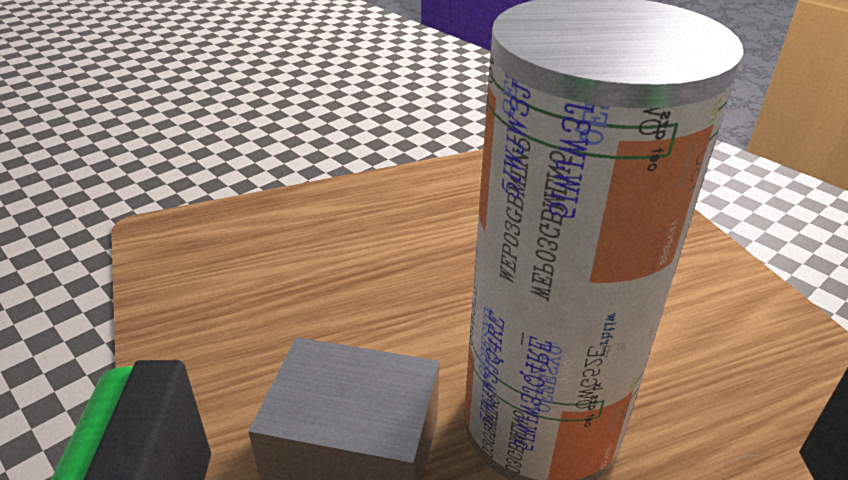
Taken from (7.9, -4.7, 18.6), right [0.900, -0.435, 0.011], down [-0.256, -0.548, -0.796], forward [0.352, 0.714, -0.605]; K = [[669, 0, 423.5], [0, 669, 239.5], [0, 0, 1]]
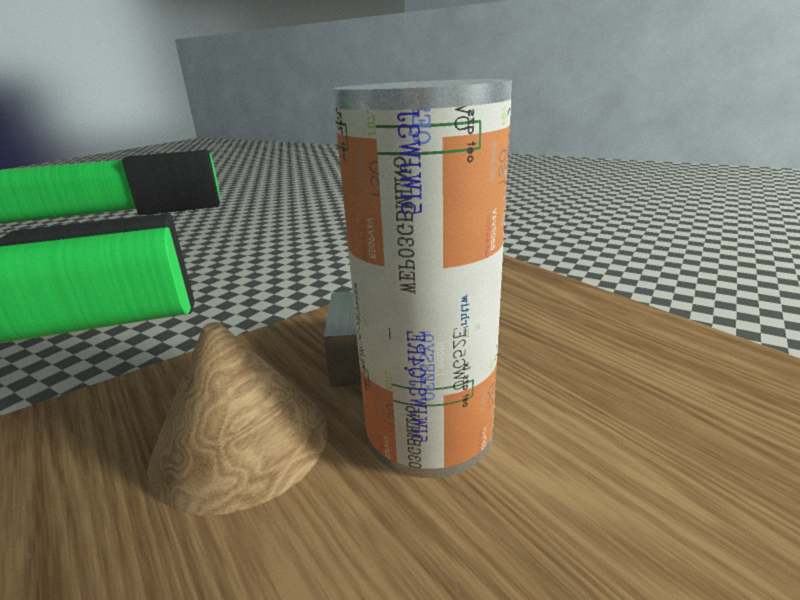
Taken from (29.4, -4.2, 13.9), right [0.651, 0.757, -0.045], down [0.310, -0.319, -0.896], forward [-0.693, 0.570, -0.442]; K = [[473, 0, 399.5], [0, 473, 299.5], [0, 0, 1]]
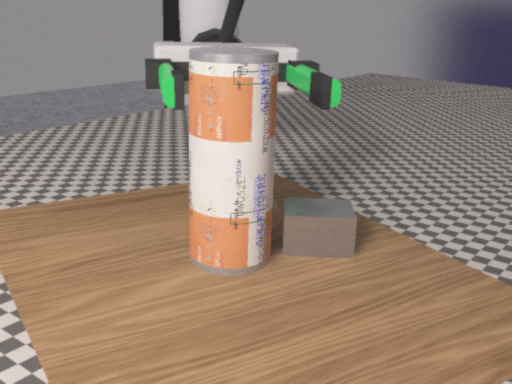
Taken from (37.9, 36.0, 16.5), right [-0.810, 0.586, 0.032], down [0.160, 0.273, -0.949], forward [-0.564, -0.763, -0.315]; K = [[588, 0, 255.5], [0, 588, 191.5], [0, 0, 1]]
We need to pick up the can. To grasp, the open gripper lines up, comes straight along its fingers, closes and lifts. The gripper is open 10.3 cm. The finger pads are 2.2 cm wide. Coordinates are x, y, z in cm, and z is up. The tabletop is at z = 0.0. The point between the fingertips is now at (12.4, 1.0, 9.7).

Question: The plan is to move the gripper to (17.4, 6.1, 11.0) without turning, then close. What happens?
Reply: It's held firmly, and lifts cleanly.

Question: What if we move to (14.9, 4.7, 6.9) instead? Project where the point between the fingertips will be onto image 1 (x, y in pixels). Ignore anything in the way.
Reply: (508, 338)

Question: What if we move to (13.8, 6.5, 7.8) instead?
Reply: (436, 279)

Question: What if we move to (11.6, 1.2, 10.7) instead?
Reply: (467, 378)

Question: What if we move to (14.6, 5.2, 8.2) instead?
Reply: (493, 289)
